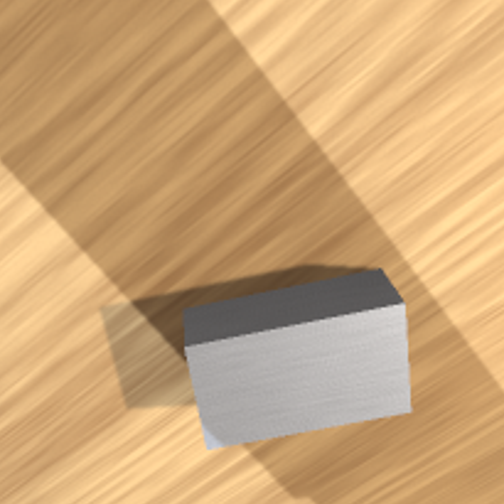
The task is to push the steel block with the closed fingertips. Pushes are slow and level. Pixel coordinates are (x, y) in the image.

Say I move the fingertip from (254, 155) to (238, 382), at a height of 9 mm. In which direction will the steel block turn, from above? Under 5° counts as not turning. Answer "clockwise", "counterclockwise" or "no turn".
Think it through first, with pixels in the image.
In the image, it goes mostly down.
The center of mass is at (294, 359). Projected to the push's height, it's at (291, 351).
The push's line passes left of the center of mass.
Pushing down, left of the center of mass, turns it counterclockwise.
Answer: counterclockwise
